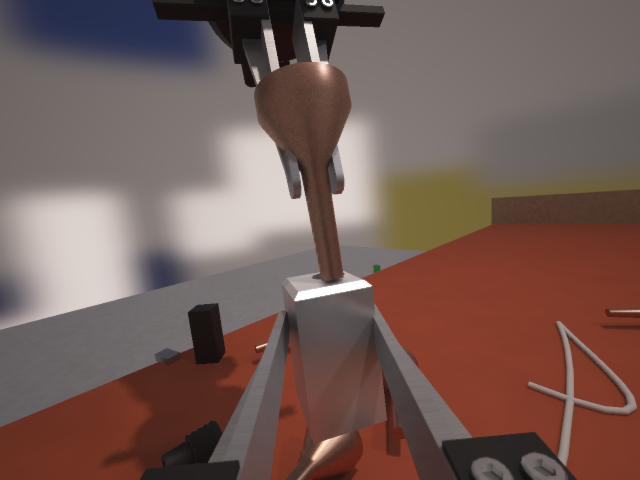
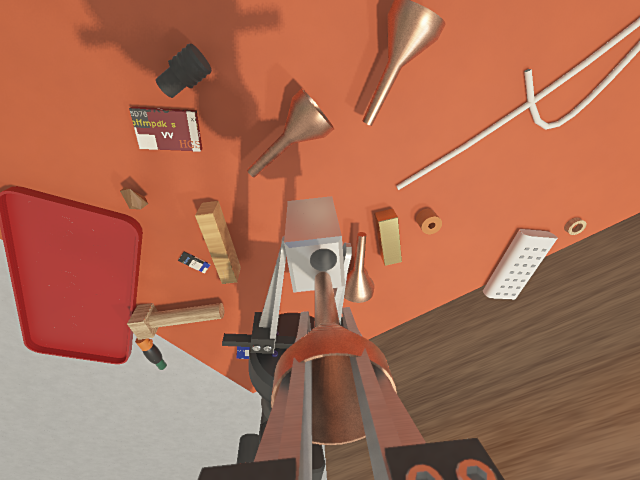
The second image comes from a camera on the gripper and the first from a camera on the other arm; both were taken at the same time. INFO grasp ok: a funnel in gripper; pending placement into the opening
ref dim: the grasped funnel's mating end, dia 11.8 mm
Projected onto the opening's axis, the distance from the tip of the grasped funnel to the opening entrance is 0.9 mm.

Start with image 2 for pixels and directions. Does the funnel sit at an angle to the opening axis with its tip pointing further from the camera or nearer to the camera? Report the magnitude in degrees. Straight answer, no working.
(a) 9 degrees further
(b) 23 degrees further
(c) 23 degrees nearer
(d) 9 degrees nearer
a
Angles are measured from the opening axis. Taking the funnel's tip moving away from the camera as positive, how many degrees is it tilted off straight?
9°
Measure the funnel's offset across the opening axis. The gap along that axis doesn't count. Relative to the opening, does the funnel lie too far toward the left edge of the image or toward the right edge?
It lies too far toward the left edge.
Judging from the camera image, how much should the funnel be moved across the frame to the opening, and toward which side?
1.6 mm toward the right
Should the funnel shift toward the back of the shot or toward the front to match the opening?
Toward the front
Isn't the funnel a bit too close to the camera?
No
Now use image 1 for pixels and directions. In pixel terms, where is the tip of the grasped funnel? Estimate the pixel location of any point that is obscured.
[332, 278]
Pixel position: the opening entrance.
[328, 275]
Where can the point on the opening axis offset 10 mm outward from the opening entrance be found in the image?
[325, 253]
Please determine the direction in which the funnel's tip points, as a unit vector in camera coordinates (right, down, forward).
[0.17, 0.98, -0.06]
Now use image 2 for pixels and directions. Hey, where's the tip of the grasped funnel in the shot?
[322, 279]
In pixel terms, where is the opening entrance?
[323, 260]
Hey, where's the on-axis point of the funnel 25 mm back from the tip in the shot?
[325, 303]
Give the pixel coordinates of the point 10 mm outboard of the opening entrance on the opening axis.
[324, 270]
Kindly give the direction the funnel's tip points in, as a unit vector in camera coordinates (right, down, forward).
[-0.04, -0.37, 0.93]
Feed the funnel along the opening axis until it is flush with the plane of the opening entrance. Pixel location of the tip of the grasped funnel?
[322, 278]
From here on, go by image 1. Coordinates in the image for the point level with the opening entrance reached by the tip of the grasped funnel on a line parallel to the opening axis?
[332, 280]
